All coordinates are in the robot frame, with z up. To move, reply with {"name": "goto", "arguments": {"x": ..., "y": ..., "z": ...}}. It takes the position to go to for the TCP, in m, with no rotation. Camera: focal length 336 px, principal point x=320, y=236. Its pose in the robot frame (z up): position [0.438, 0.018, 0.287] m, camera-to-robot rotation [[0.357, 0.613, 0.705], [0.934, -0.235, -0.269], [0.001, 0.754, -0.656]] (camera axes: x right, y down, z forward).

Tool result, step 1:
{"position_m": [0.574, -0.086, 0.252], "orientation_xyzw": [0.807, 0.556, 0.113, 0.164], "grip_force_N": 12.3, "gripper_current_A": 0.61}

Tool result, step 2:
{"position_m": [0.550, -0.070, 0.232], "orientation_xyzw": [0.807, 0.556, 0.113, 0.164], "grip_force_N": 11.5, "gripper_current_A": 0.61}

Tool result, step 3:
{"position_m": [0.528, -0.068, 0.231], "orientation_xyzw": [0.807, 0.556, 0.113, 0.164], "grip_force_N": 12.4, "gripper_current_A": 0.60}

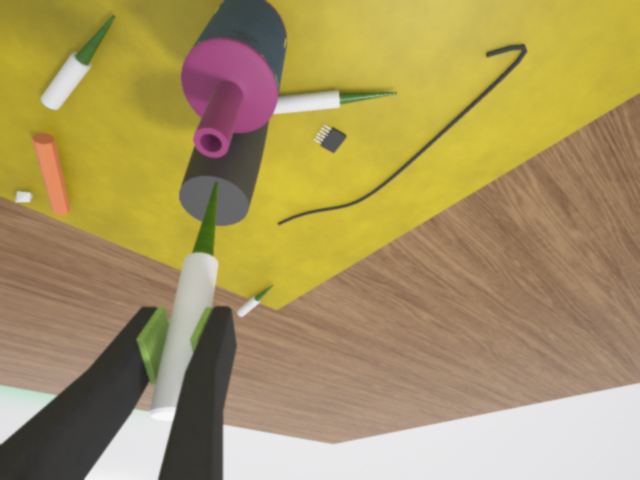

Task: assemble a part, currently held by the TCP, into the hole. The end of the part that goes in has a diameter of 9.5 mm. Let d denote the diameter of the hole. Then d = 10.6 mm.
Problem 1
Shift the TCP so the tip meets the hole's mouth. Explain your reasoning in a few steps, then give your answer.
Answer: Now at [0.528, -0.068, 0.231]
Move by [-0.017, 0.006, -0.009]
x: 0.528 - 0.017 = 0.511
y: -0.068 + 0.006 = -0.062
z: 0.231 - 0.009 = 0.222
Answer: {"name": "goto", "arguments": {"x": 0.511, "y": -0.062, "z": 0.222}}
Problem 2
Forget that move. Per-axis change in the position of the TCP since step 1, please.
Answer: [-0.046, 0.018, -0.021]
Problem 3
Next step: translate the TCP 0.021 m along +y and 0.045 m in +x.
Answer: {"name": "goto", "arguments": {"x": 0.573, "y": -0.047, "z": 0.231}}
